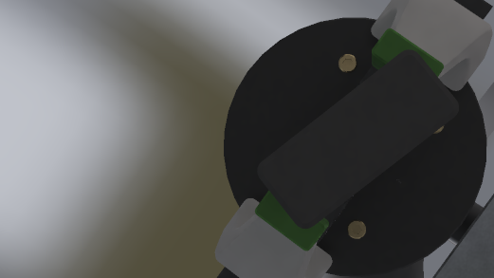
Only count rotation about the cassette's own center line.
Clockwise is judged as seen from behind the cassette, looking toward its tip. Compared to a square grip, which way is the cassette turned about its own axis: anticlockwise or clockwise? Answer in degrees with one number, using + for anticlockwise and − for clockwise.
16
